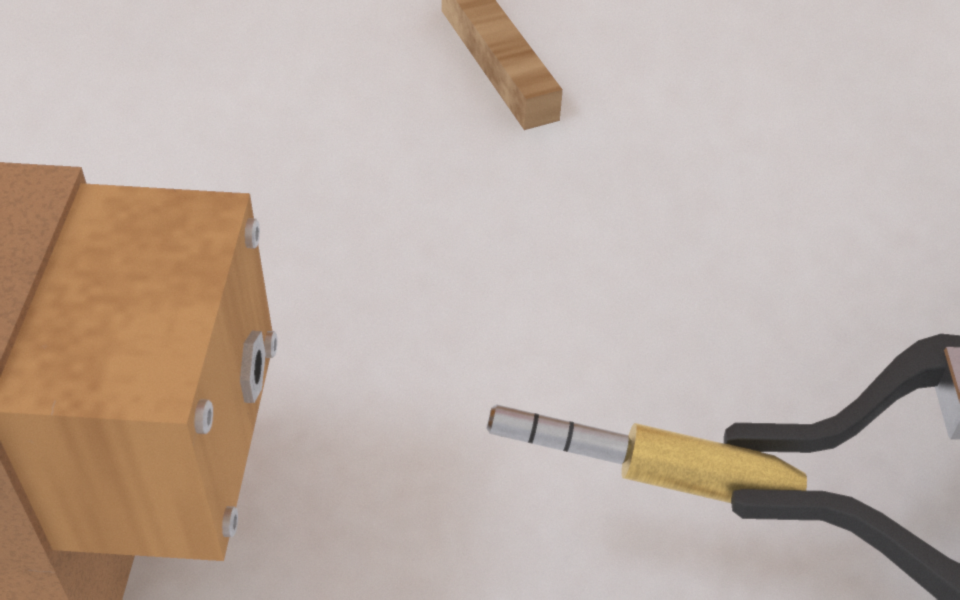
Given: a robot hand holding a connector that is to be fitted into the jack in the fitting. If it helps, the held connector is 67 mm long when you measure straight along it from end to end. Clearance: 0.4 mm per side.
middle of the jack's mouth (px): (257, 366)
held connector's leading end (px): (488, 417)
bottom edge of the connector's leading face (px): (486, 428)
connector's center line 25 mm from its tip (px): (605, 445)
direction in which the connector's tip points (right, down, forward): [-0.97, -0.23, -0.01]
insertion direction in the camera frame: [-1.00, -0.06, 0.02]
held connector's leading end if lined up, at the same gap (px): (490, 381)
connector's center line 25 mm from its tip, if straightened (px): (608, 425)
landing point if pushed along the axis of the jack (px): (263, 403)
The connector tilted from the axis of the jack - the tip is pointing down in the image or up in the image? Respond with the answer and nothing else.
up
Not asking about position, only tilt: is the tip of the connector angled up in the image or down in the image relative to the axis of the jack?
up
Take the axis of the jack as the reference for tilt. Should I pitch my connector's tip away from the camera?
Yes.
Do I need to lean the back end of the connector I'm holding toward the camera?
Yes.
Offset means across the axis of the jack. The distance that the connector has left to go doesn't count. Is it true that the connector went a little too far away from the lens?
Yes
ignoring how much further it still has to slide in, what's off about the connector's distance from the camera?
it's too far
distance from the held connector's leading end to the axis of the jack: 11.4 mm
